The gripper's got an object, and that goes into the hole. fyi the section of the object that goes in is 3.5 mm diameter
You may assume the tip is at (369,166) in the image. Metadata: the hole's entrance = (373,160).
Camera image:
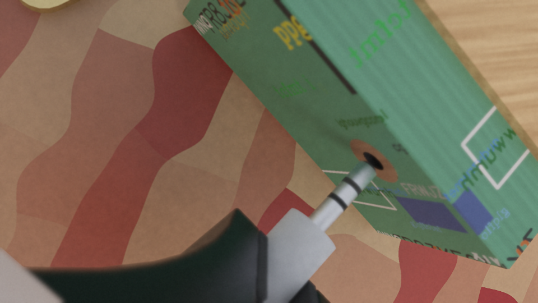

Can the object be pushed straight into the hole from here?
Yes. It's lined up and straight, so guide it straight in.
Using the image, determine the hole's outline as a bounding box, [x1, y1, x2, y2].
[363, 151, 383, 170]
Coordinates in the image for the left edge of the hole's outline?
(363,152)
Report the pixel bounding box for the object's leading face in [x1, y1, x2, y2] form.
[363, 160, 375, 171]
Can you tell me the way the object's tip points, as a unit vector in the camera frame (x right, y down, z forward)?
[0.68, -0.70, 0.22]
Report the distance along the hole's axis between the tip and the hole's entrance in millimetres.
1.1 mm
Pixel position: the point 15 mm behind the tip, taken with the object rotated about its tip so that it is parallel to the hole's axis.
(308,233)
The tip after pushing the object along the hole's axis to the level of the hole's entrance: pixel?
(374,161)
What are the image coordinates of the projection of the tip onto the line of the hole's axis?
(369,165)
